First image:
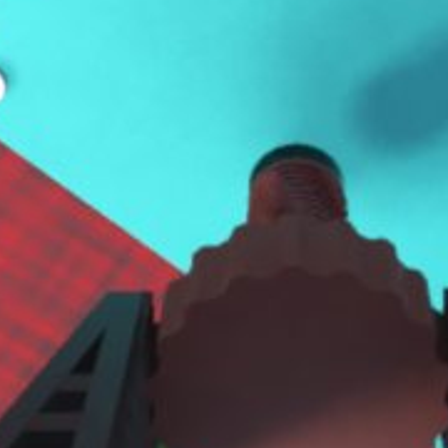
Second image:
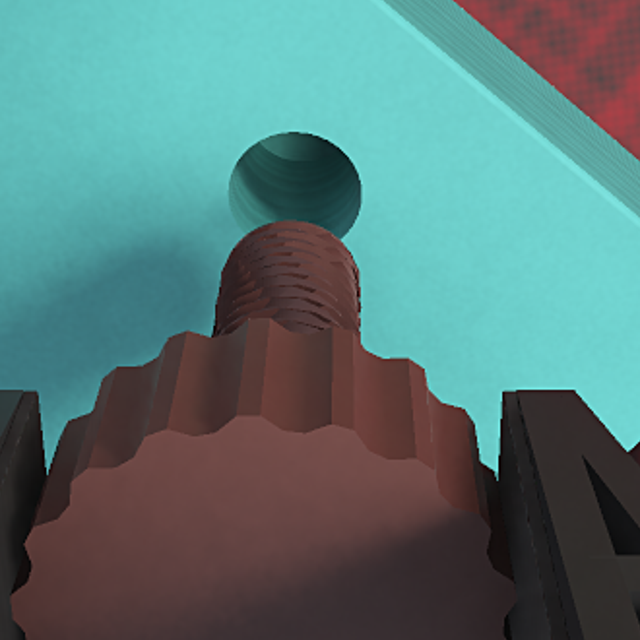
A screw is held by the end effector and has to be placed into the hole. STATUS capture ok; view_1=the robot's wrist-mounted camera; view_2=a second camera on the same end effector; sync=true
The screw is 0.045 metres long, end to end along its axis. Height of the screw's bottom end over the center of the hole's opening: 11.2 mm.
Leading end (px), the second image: (291, 280)
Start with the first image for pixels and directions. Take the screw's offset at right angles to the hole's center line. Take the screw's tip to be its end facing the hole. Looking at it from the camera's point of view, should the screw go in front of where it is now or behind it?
behind
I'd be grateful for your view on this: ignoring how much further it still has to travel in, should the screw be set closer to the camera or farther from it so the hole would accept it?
farther
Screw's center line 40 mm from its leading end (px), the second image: (268, 575)
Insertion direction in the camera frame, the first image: [-0.02, -0.48, 0.88]
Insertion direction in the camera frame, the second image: [0.00, -0.42, 0.91]
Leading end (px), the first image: (297, 202)
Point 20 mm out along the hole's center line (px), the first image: (297, 259)
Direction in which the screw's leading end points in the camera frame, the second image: [0.00, -0.42, 0.91]
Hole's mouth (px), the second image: (295, 195)
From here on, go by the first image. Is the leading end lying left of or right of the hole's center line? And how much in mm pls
0.0 mm
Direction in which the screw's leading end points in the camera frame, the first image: [-0.02, -0.48, 0.88]
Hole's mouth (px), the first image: (296, 188)
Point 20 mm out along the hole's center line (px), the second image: (287, 293)
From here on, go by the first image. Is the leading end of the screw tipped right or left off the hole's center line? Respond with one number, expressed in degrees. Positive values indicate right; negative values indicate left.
0
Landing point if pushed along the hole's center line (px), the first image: (296, 165)
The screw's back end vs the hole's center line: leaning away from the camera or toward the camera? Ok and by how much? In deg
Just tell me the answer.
0°
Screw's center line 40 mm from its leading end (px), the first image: (299, 374)
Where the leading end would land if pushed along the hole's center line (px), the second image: (295, 226)
